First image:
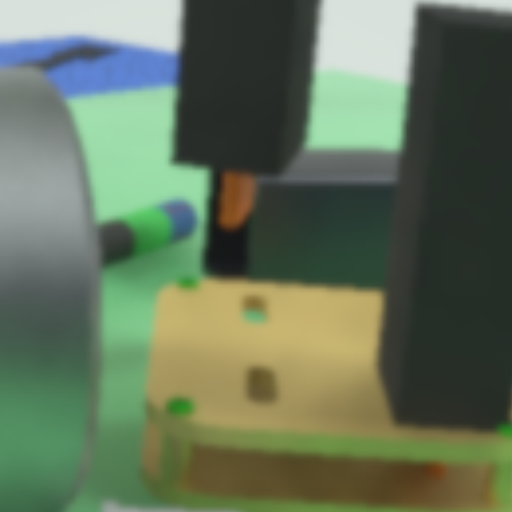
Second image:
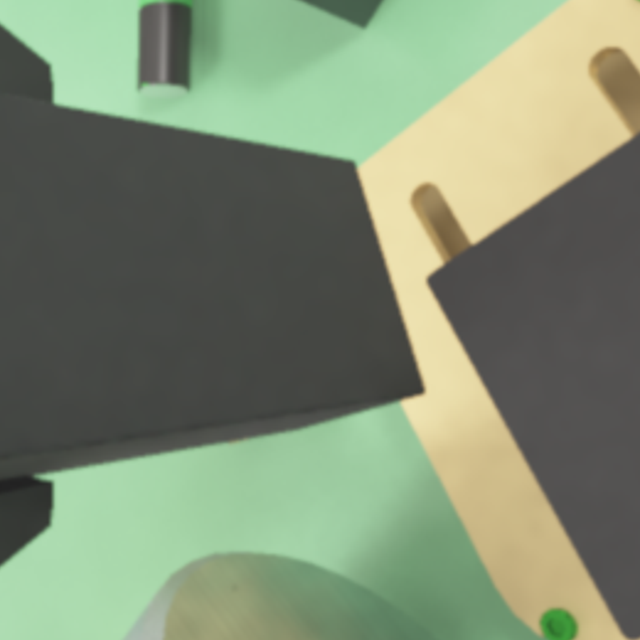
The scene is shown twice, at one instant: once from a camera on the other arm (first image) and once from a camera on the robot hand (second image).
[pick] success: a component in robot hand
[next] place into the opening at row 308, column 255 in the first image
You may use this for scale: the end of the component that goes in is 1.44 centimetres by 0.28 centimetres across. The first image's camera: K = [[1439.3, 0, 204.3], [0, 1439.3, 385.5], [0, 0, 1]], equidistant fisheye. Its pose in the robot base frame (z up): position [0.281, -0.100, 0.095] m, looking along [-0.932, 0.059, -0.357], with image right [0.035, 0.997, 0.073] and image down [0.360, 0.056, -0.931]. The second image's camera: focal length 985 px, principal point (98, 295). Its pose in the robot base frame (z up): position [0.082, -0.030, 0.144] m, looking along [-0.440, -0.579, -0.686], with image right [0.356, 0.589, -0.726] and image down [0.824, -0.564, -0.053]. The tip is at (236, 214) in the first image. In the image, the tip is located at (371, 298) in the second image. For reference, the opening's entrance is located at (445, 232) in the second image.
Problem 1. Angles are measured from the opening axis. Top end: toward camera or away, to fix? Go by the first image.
away

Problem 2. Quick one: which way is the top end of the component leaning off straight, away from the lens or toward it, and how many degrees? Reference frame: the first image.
Toward the lens, 4°

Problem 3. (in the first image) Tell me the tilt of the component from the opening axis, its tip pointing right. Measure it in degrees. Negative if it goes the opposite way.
0

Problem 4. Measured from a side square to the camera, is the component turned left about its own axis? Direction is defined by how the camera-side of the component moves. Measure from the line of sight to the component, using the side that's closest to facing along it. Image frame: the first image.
yes

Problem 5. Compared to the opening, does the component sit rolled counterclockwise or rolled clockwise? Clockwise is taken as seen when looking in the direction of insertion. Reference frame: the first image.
clockwise

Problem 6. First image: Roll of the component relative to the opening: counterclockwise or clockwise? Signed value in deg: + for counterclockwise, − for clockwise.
-13

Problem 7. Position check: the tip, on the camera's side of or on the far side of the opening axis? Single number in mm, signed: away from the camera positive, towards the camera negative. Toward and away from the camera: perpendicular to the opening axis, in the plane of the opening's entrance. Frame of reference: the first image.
-9

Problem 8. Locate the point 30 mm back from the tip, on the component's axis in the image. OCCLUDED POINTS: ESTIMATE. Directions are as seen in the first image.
(251, 44)

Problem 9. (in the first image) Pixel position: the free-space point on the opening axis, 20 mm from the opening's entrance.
(264, 202)

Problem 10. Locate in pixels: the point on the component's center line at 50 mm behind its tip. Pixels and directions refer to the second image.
(90, 299)

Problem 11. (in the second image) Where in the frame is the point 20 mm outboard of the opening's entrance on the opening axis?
(368, 216)

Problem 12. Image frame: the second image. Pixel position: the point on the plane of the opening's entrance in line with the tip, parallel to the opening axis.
(446, 305)

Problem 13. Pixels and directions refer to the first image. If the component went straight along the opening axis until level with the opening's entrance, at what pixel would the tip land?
(227, 322)
